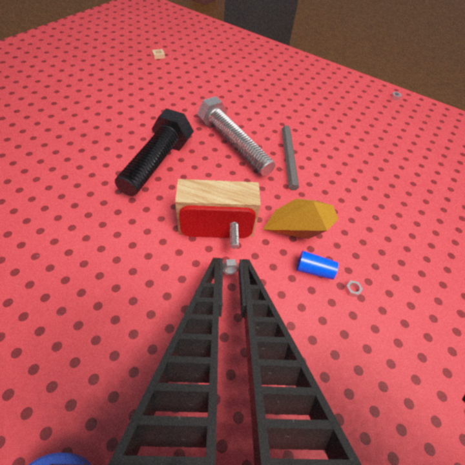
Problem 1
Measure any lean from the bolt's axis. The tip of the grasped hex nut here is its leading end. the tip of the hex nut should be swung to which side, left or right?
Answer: right
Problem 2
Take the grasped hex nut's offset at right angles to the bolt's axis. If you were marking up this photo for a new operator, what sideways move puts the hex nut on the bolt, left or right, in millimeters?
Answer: Right, 3.1 mm
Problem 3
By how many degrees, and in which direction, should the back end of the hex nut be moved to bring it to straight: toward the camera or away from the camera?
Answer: 8°, away from the camera
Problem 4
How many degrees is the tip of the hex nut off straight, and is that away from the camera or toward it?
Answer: 8°, away from the camera
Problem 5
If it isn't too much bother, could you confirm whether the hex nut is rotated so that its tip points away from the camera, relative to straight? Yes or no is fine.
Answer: Yes
